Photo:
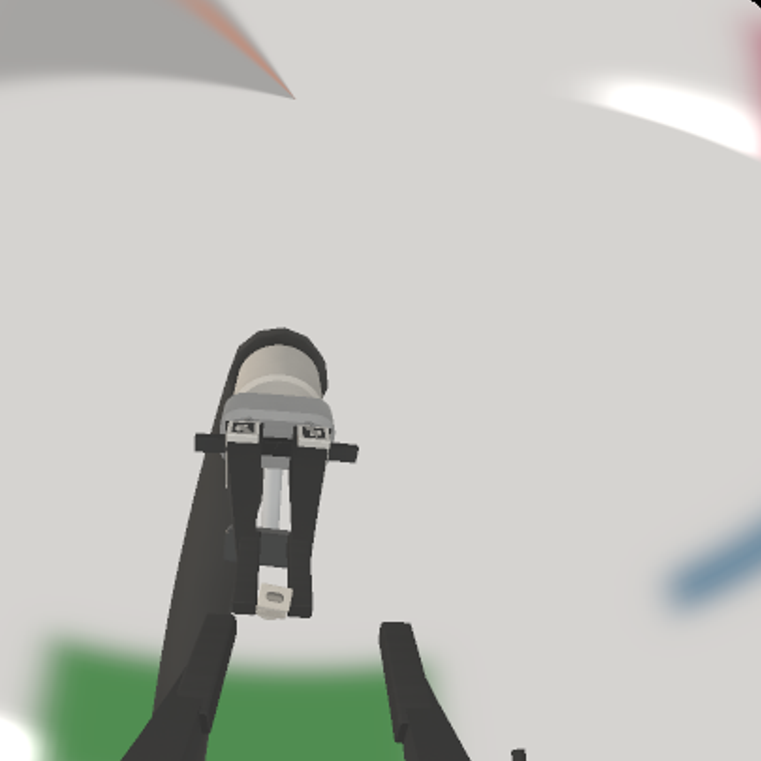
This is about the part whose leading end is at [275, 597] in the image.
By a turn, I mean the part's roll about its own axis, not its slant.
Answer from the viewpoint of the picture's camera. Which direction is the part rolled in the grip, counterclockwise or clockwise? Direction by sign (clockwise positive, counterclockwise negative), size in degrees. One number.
+8
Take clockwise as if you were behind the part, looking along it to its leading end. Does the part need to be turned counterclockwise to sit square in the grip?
No
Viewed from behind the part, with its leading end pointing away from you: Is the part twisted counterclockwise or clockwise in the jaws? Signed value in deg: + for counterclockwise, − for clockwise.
+8
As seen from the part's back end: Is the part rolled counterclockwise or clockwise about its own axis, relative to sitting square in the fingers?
Counterclockwise
